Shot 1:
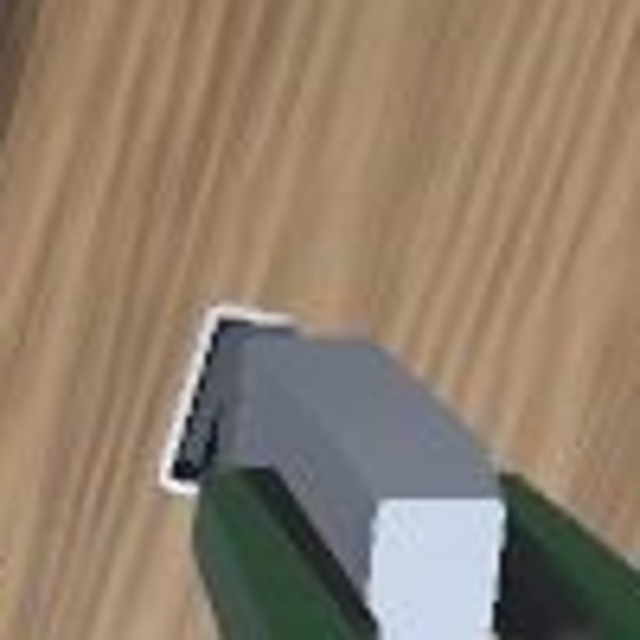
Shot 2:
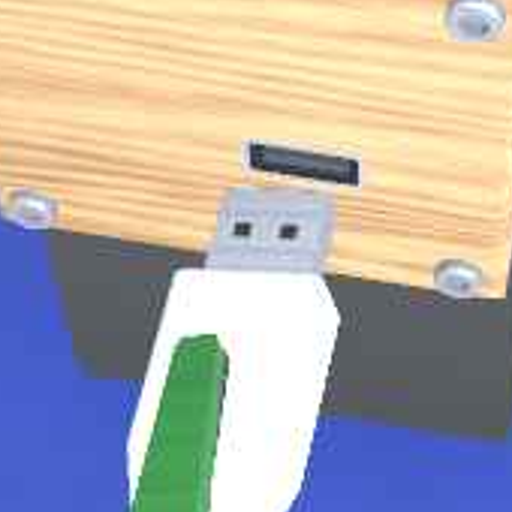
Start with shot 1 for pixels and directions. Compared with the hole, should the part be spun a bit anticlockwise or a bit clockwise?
clockwise

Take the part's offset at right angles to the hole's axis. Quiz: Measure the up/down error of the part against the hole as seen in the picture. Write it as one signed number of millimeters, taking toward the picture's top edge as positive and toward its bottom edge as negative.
+1.3 mm

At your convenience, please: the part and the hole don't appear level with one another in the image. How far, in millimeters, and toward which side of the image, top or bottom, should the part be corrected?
Toward the bottom, 1.3 mm

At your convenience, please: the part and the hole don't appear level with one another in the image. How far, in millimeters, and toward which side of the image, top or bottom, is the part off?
Toward the top, 1.3 mm

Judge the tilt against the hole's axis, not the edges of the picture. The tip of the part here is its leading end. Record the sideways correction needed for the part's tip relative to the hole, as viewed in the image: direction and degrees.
Left, 2°

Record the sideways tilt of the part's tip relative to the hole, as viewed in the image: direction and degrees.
Right, 2°
